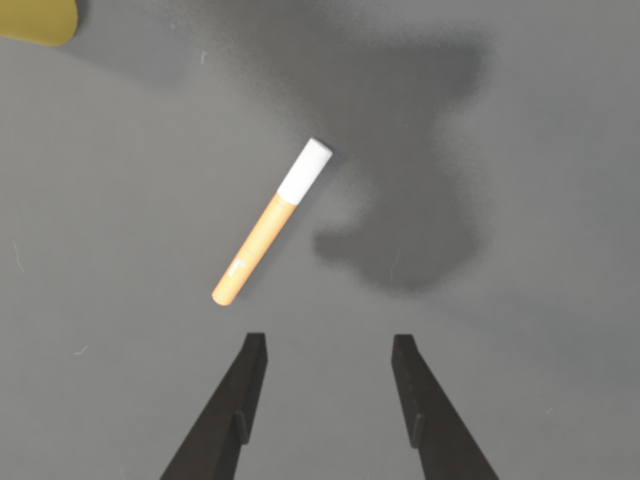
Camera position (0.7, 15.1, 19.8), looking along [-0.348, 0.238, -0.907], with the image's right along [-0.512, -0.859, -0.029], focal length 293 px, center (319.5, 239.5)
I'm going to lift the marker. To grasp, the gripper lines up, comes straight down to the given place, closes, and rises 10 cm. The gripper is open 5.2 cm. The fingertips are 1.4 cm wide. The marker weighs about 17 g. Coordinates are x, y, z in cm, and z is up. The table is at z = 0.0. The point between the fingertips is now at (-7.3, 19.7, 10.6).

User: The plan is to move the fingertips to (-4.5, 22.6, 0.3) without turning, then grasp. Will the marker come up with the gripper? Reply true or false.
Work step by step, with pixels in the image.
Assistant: Open fingertips: (239, 229) and (310, 229)
Their height above the table: 0.3 cm
Way in: clear.
The fingers overlap it by 1.3 cm from their tips.
Width at the pads: 2.8 cm
Once gripped, the pads press on it head-on.
Weight: about 17 g
Center of mass: (266, 230), 0.2 cm horizontally from the middle of where it's gripped
The pads can hold that.
Answer: true
